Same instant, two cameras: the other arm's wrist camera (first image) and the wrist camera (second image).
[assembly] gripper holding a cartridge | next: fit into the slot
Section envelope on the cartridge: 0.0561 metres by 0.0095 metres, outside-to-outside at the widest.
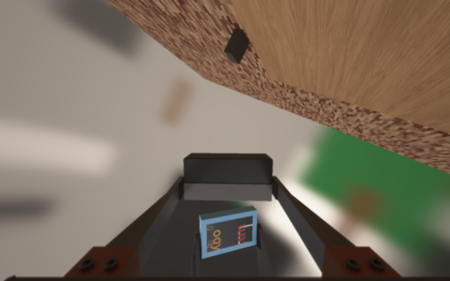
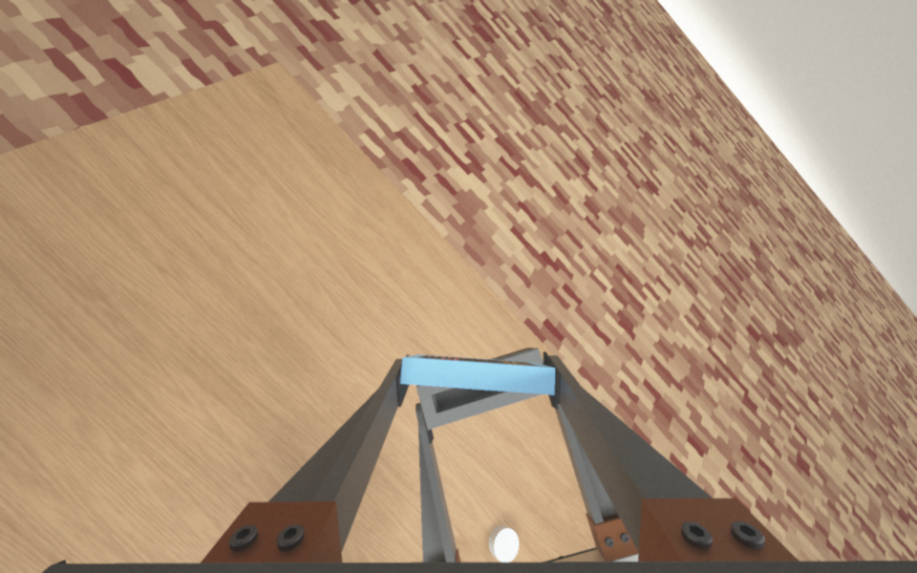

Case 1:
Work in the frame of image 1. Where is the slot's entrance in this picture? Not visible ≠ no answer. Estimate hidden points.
[227, 194]
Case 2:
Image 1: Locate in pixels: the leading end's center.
[229, 212]
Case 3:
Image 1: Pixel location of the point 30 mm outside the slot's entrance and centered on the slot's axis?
[227, 226]
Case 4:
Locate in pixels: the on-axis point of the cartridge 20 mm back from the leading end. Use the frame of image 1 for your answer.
[229, 231]
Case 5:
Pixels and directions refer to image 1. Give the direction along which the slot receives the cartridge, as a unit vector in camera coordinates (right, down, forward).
[0.00, -1.00, -0.10]
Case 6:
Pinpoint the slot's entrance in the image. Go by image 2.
[483, 388]
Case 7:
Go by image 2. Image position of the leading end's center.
[475, 368]
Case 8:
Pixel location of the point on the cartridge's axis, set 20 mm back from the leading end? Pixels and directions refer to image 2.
[476, 372]
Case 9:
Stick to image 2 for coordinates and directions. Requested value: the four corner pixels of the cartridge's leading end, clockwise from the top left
[418, 354], [535, 362], [534, 383], [416, 374]
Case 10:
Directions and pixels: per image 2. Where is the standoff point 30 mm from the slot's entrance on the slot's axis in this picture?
[486, 397]
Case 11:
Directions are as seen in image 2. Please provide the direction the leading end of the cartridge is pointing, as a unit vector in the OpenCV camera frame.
[0.03, 0.17, 0.98]
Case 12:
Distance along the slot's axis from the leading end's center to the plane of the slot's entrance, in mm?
24 mm
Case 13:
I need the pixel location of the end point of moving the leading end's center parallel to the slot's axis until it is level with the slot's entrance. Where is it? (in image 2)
[474, 365]
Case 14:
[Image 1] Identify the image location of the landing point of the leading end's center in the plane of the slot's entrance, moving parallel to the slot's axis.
[229, 188]
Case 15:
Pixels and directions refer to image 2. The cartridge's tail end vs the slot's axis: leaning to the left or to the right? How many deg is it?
0.1 degrees left
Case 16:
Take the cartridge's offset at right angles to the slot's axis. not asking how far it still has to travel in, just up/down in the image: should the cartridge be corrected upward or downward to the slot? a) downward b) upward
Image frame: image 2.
a
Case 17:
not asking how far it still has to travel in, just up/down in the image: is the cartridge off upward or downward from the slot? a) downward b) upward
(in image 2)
b
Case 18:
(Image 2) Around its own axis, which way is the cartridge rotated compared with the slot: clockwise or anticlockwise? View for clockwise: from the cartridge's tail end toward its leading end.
clockwise
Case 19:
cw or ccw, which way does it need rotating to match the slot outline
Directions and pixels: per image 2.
ccw
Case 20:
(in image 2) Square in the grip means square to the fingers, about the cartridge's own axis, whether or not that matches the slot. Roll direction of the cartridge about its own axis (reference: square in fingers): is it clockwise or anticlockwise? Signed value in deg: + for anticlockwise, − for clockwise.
-5.1
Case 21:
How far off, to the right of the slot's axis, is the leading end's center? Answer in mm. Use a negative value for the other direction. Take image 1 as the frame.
1
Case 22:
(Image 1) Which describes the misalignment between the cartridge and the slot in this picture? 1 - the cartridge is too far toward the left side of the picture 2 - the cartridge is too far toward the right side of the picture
2
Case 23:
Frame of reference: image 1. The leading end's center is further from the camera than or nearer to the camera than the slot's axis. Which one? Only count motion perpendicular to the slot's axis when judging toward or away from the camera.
further
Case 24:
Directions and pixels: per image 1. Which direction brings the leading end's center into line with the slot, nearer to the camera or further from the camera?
nearer
